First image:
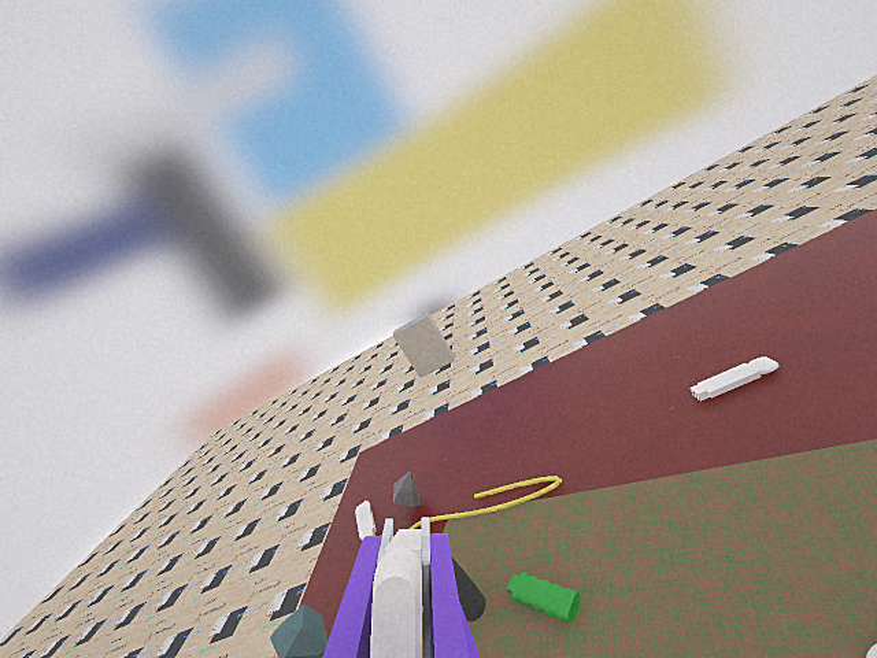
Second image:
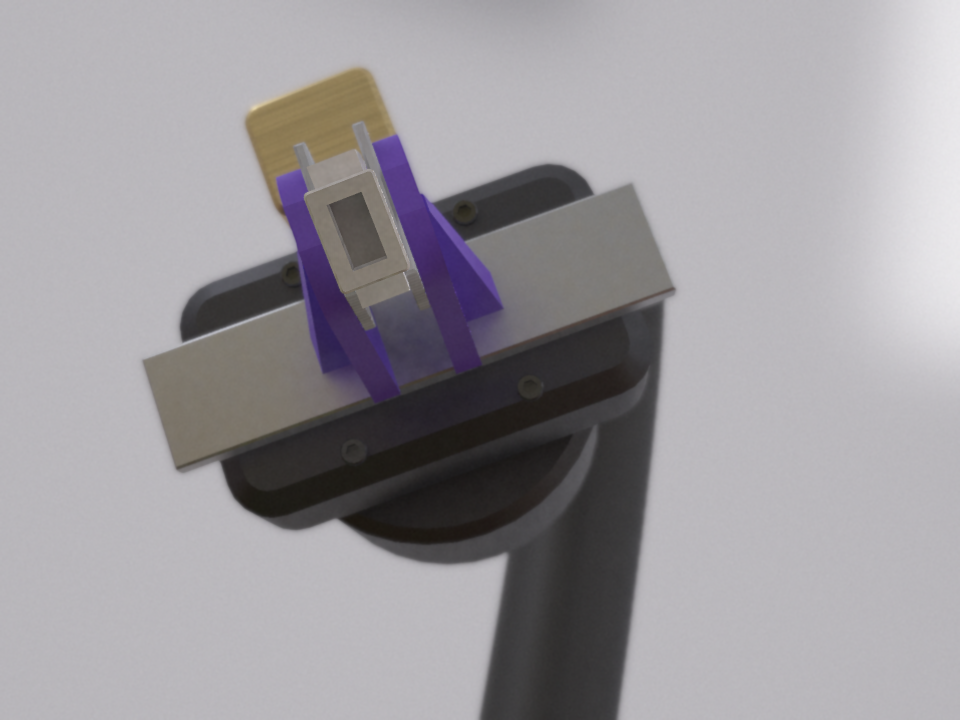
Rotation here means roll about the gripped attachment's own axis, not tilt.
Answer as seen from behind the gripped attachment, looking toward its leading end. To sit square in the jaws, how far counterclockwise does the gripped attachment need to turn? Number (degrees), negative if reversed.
1

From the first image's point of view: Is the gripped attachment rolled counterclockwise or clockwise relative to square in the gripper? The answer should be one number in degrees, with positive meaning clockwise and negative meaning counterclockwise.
1

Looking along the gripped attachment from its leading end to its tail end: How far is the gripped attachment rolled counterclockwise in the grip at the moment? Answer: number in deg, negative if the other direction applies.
1
